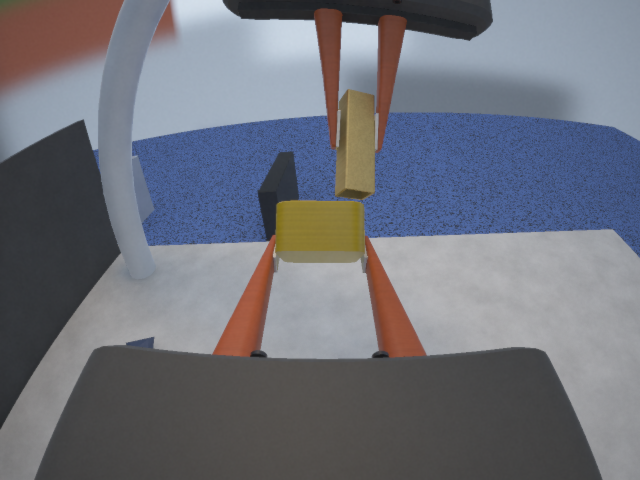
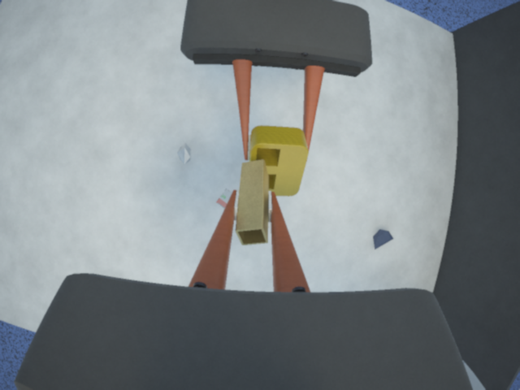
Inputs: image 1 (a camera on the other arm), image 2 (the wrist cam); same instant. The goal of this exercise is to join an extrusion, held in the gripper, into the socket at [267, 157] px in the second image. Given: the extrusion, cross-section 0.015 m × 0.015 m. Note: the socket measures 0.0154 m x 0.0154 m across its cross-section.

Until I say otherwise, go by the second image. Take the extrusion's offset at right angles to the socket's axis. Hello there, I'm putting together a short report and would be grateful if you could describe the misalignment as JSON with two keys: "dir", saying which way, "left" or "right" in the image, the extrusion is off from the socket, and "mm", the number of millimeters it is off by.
{"dir": "left", "mm": 8.6}
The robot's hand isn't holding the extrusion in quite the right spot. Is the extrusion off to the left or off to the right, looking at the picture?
It's off to the left.
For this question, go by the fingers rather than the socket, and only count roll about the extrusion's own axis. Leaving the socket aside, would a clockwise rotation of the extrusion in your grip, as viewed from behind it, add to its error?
No
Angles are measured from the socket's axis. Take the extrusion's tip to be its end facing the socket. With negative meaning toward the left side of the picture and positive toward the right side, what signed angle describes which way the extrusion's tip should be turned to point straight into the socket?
-3°
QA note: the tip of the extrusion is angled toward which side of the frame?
Right
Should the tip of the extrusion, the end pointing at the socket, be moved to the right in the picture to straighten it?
No
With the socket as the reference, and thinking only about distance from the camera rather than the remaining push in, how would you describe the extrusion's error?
Further from the camera than the target
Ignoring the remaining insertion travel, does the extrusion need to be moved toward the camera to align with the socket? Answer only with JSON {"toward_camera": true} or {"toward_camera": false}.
{"toward_camera": true}
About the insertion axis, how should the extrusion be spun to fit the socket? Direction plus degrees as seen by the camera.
CW 16°
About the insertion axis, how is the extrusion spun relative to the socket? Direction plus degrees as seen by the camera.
CCW 16°
